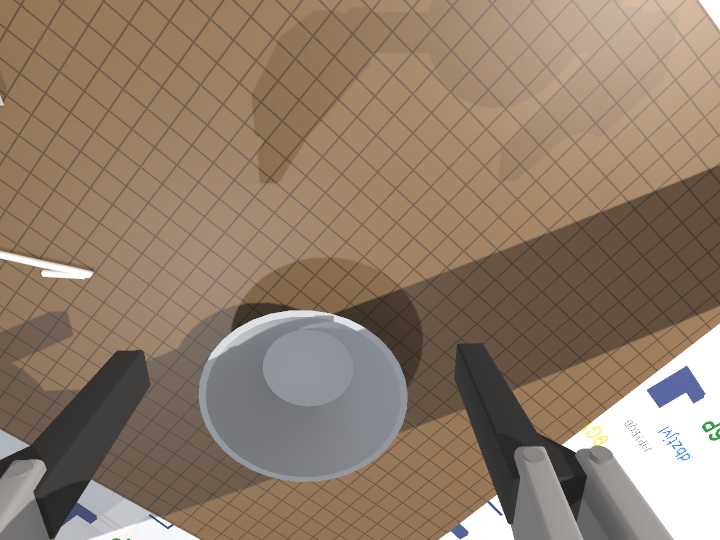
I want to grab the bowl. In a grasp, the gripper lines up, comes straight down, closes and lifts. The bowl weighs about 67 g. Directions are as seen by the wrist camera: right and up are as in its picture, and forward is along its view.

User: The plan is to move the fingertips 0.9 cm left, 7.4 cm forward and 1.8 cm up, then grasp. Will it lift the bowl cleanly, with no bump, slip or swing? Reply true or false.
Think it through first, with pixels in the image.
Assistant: Open fingertips: (197, 299) and (405, 295)
Their height above the table: 2.9 cm
Way in: clear.
The fingers overlap it by 0.6 cm from their tips.
They meet a corner or a slope.
That's too steep for friction to hold.
Answer: false

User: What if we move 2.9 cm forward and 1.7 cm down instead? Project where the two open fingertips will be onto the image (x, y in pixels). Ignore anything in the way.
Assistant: (180, 397) and (440, 391)

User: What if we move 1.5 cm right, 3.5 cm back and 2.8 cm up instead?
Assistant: (145, 283) and (543, 276)
